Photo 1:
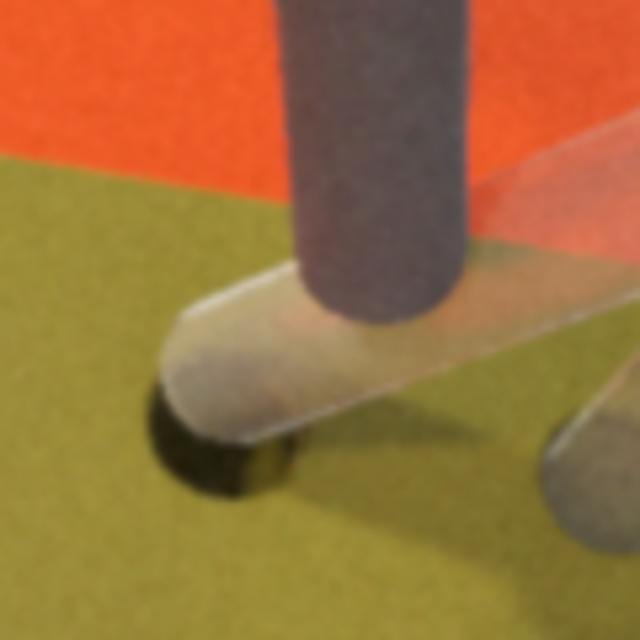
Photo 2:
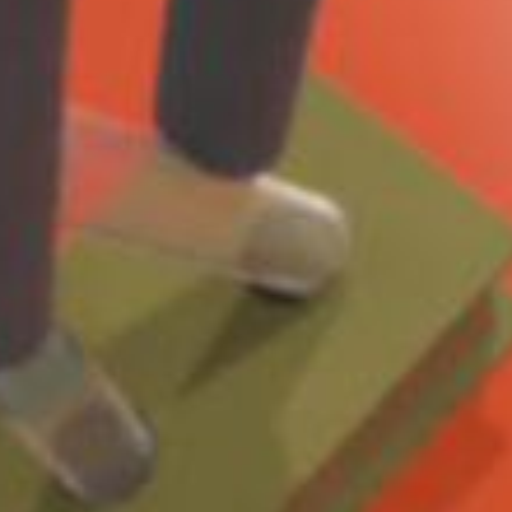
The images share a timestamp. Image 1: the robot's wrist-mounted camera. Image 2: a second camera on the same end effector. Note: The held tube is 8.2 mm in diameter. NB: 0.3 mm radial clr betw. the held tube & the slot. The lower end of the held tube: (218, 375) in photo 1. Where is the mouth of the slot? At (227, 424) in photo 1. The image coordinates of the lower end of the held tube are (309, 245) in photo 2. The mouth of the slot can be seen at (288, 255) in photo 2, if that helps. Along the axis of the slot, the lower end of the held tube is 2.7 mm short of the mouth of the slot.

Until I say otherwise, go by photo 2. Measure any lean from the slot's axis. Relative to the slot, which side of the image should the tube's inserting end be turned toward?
Left
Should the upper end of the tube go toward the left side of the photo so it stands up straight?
No
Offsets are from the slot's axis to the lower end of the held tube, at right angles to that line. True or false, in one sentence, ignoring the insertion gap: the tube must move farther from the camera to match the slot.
True, it must move farther from the camera.
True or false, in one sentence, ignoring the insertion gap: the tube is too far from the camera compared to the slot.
False, it is not too far from the camera.
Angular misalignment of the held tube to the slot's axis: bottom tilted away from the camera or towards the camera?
away
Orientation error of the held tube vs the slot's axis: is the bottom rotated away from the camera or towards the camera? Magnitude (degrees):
away, 5 deg
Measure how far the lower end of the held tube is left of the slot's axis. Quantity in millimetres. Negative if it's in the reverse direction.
-1.9
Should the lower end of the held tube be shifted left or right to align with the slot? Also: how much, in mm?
left, 1.9 mm
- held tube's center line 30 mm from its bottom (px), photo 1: (564, 234)
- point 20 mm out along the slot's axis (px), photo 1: (324, 277)
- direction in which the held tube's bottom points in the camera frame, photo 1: [-0.67, 0.23, 0.70]
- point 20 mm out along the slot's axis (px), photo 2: (251, 164)
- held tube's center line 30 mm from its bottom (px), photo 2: (132, 189)
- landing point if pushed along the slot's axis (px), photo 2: (313, 256)
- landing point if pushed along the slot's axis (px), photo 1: (207, 394)
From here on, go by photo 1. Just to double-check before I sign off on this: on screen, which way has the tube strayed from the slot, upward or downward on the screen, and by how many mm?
Upward, 1.7 mm
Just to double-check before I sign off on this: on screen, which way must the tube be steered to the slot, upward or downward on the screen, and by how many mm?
Downward, 1.7 mm
